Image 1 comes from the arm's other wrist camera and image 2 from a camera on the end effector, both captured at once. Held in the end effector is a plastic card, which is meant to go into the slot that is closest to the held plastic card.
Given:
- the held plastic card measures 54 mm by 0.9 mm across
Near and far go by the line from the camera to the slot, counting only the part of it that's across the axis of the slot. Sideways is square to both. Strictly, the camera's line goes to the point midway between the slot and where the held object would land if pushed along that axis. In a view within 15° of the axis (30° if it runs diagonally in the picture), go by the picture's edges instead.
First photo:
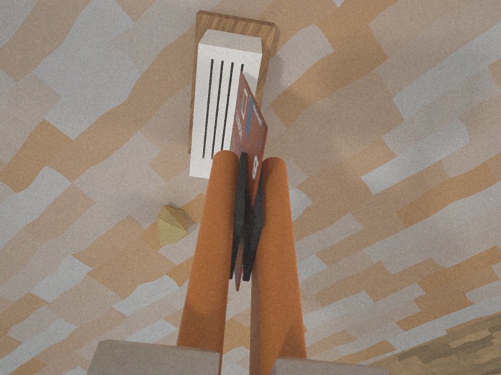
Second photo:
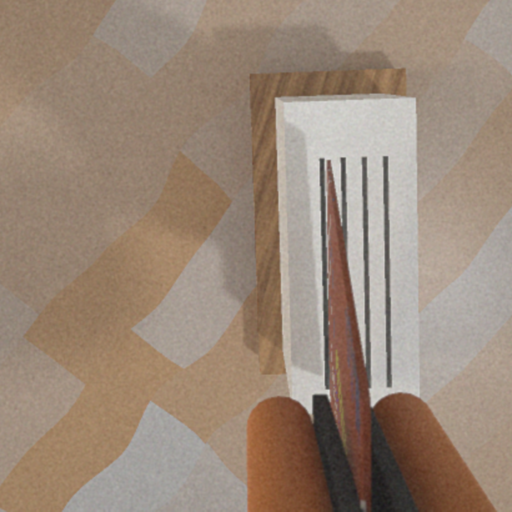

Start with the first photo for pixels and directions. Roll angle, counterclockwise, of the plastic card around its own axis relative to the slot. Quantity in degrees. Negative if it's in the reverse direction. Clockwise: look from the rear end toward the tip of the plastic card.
0
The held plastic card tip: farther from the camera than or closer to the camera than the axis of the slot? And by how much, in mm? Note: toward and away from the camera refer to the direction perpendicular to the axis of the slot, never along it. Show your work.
The first photo: tip at [233, 126], slot at [235, 117]
The second photo: tip at [330, 280], slot at [324, 275]
Let g be the gap along the axis, d the offset away from the first photo's camera, and s the offset to the right in the first photo
s ≈ -0.2 mm
In the first photo it looks 4.7 mm out along the axis: 0.39 g + 0.92 d = 4.7
In the second photo it looks 1.4 mm out along the axis: 0.3 g - 0.89 d - 0.33 s = 1.4
Solving: g = 8.7 mm, d = 1.4 mm
=> farther, 1.4 mm
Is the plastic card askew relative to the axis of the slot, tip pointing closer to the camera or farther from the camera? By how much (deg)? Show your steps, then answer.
Tip at [233, 126]
50 mm back along its center line: [240, 167]
If it were straight, that would be at [226, 180]
The difference has a component of 13.9 px closer to the camera
At about 2.26 px/mm, that's 13.9 / 2.26 = 6.2 mm
Its rear end leans asin(6.2 / 50) = 7° that way, so its tip points farther from the camera
=> farther, 7°
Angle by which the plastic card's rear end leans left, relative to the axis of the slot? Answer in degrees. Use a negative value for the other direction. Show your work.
Tip at [233, 126]
50 mm back along its center line: [240, 167]
If it were straight, that would be at [226, 180]
The difference has a component of 12.2 px right
At about 2.66 px/mm, that's 12.2 / 2.66 = 4.6 mm
Its rear end leans asin(4.6 / 50) = 5° that way, so its tip points left
=> -5
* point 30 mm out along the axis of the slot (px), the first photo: [231, 143]
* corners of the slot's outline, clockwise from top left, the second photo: [319, 163], [324, 162], [330, 384], [324, 385]
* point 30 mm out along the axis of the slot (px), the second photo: [344, 321]
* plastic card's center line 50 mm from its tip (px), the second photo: [344, 421]
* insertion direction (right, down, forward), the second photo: [0.00, -0.09, 1.00]
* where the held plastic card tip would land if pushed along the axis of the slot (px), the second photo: [325, 269]
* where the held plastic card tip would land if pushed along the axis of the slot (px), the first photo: [234, 119]
